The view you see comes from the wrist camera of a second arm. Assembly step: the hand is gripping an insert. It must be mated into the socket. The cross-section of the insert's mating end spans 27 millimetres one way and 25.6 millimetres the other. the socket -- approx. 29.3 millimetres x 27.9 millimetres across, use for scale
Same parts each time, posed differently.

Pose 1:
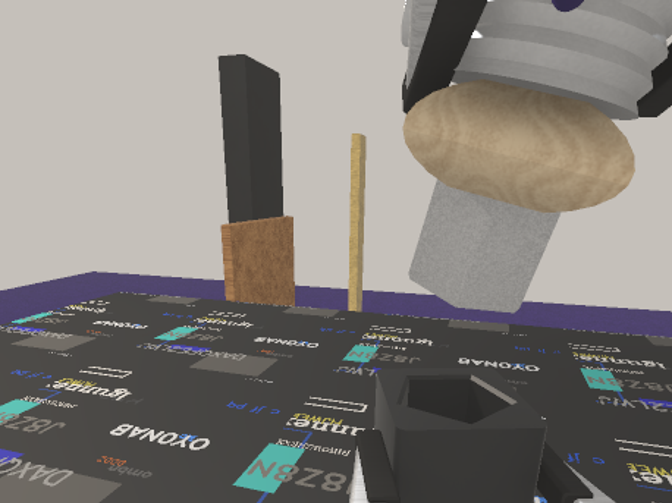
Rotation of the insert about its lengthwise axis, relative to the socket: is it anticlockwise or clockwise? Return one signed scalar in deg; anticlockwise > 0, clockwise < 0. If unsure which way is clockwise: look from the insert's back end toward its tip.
-22

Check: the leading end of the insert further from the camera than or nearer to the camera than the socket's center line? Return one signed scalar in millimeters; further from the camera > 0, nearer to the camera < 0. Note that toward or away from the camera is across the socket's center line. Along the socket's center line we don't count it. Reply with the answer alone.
-0.9

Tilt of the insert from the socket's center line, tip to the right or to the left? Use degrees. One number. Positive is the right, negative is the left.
-14

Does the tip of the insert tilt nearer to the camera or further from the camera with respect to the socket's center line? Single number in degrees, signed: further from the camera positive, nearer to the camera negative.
5
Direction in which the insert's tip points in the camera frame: [-0.21, 0.86, 0.47]

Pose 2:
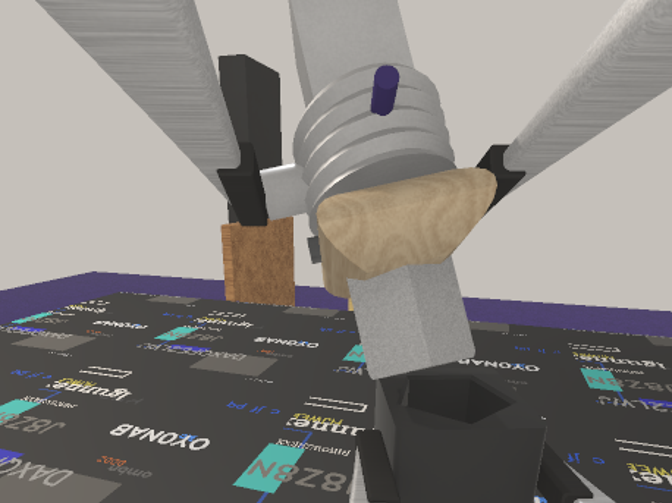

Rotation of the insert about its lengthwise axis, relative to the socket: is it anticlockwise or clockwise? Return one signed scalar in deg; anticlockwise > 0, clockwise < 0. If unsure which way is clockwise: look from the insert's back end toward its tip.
0

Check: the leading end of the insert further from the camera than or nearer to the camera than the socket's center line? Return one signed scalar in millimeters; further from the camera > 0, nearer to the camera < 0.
-5.8

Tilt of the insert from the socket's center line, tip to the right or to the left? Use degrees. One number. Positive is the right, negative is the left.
18

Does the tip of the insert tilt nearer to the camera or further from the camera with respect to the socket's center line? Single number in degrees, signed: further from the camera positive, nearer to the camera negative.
-21
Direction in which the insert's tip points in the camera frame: [0.22, 0.97, -0.08]

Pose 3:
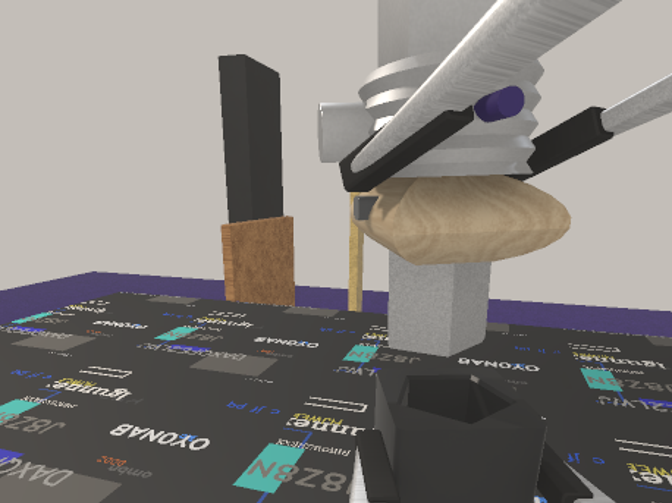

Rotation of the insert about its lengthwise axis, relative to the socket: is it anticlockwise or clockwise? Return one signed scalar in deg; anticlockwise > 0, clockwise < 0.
4

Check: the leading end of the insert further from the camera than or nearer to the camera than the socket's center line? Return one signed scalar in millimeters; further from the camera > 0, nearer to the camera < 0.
8.7

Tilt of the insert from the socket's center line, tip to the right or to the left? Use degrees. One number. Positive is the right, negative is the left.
2

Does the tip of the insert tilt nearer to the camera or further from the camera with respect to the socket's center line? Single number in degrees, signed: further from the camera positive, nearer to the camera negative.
1
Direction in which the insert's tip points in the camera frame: [0.03, 0.94, 0.34]

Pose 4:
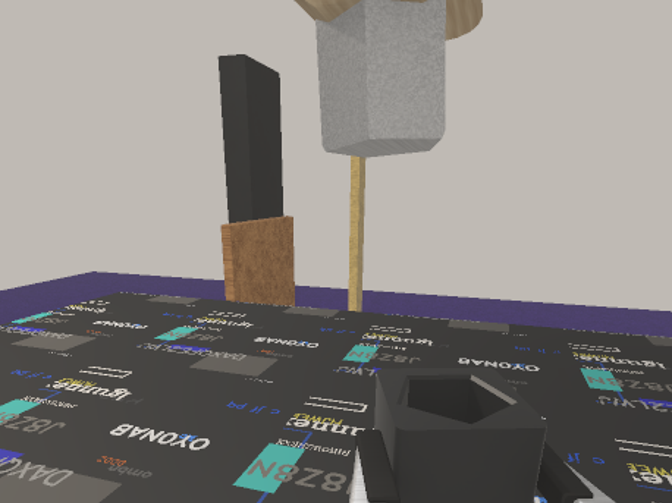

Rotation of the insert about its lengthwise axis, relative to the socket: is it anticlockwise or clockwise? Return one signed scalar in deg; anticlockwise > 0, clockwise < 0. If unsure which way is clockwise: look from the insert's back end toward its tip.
-22

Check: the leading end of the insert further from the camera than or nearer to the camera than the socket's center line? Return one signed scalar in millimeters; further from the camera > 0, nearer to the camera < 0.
-4.7

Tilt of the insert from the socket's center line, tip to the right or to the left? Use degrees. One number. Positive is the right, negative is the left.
4

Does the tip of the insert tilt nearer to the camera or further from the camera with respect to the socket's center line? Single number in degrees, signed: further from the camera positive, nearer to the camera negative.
-5
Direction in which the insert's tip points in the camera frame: [0.05, 0.97, 0.25]

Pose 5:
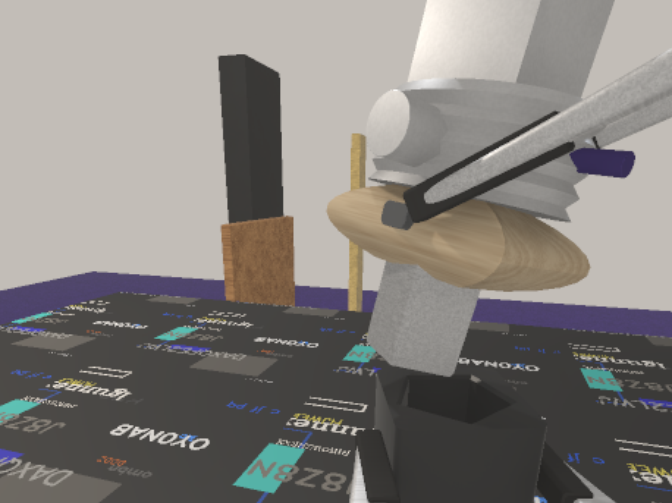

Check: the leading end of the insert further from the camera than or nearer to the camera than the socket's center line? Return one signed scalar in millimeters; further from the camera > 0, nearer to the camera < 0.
6.0

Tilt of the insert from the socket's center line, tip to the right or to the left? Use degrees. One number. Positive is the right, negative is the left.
-12

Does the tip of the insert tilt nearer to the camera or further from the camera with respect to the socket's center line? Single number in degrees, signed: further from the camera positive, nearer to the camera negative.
-4
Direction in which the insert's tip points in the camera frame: [-0.22, 0.92, 0.31]

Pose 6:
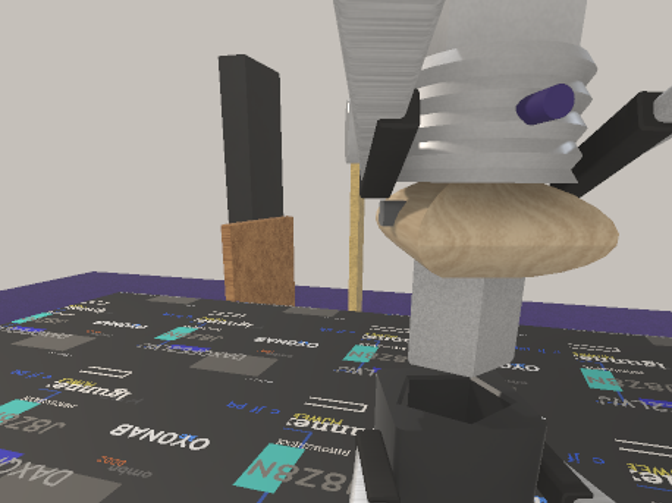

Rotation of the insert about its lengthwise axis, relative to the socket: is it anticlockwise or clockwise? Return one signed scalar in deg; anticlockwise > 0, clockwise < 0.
0

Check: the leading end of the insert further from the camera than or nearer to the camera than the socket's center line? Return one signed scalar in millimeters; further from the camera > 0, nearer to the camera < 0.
0.0

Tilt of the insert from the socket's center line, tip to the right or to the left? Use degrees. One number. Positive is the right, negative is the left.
0

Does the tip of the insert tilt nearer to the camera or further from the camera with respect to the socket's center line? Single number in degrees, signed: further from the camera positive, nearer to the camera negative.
0
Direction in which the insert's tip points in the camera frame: [-0.01, 0.94, 0.34]

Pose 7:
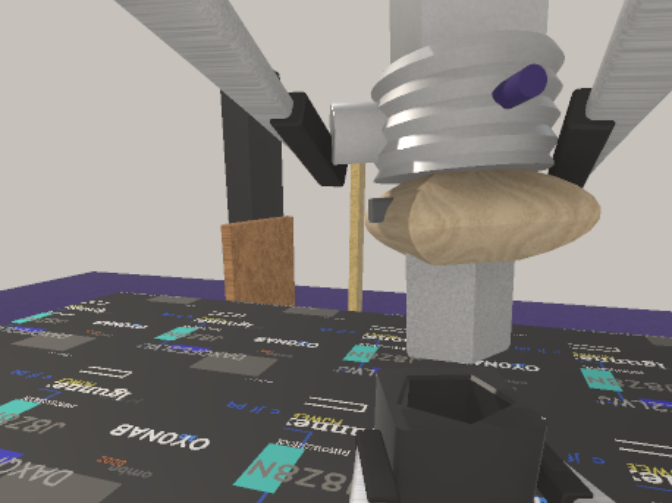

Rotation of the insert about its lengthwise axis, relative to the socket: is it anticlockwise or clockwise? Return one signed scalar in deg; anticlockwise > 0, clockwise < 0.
2

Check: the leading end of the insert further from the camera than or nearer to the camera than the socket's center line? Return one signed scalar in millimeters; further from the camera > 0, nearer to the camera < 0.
2.4

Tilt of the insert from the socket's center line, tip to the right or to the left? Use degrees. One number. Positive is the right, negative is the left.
4

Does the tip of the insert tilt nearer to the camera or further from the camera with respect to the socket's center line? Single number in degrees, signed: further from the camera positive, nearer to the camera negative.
-3
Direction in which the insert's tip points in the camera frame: [0.05, 0.96, 0.28]

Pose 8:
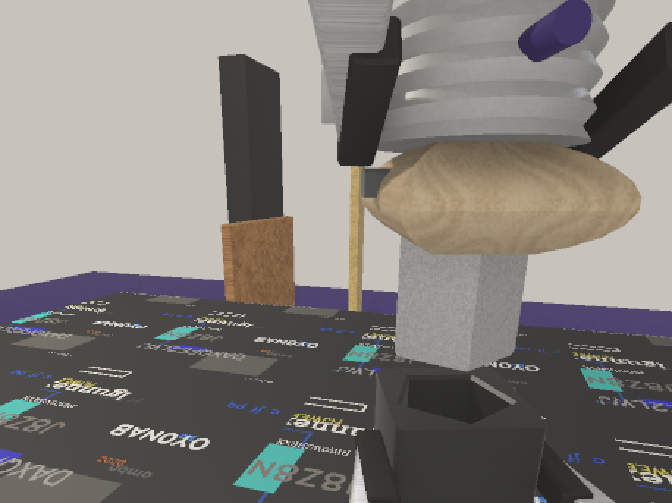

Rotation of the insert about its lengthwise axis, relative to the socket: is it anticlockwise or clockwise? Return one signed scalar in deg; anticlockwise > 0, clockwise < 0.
0

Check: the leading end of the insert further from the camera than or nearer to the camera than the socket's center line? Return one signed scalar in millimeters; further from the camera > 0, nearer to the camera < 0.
-13.7

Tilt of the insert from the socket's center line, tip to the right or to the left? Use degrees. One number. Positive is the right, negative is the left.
0

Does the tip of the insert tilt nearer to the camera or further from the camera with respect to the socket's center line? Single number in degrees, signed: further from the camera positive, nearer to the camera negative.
0
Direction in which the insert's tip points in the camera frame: [-0.01, 0.94, 0.34]
